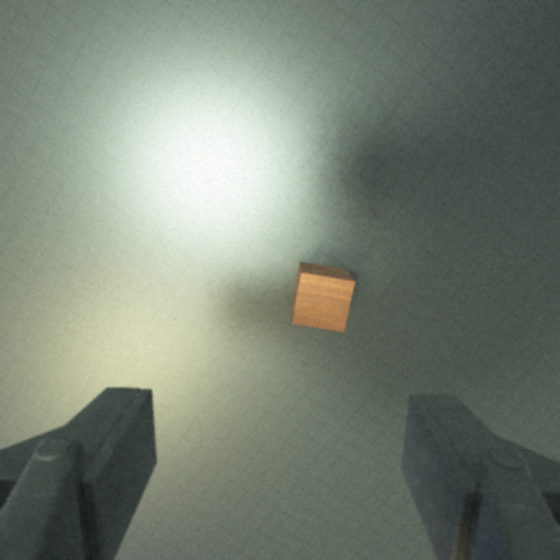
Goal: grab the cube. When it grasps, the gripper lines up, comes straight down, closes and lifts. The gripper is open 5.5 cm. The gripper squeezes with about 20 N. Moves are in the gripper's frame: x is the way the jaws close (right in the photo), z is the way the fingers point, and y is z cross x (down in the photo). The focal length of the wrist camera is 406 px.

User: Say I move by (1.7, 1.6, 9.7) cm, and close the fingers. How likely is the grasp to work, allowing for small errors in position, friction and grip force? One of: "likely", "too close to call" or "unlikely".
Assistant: too close to call
